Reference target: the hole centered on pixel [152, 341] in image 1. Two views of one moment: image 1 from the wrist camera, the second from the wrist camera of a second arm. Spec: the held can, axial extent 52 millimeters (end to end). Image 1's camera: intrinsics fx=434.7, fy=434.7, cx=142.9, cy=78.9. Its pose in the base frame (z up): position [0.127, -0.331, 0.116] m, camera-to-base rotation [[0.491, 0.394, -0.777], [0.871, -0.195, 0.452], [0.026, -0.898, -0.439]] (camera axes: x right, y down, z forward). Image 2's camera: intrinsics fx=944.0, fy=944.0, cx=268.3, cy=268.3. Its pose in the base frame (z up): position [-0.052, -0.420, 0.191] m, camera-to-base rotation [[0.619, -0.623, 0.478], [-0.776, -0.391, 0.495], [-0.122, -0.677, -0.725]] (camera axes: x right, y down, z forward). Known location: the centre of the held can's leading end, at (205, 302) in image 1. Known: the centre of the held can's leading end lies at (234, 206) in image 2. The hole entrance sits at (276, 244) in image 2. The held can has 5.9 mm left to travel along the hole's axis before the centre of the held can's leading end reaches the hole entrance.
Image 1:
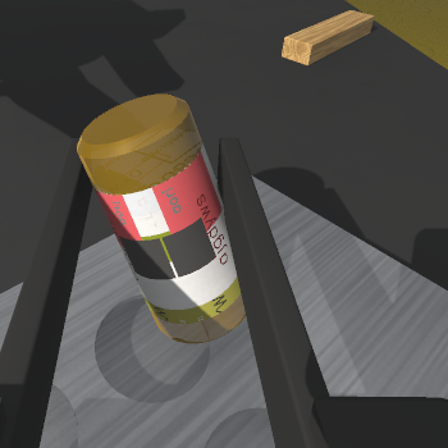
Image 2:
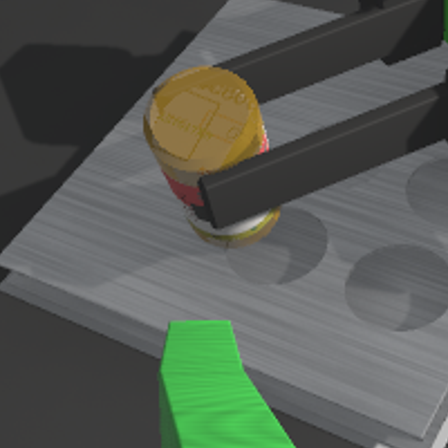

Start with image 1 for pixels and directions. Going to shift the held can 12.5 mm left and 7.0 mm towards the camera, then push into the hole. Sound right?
No. Tilt the held can's rear end 20° right and 4° towards the camera, pivoting on its leading end. Then make that move, and push it straight in.
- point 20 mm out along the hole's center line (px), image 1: (151, 279)
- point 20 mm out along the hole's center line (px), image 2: (264, 192)
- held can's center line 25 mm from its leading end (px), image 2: (219, 166)
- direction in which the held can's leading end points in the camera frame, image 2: [0.11, 0.32, 0.94]
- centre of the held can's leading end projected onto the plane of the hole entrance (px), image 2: (238, 220)
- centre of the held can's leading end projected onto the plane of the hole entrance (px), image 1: (204, 319)

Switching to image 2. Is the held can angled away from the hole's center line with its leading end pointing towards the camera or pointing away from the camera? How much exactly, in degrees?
20° away

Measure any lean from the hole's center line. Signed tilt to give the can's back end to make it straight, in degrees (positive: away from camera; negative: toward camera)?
+20°
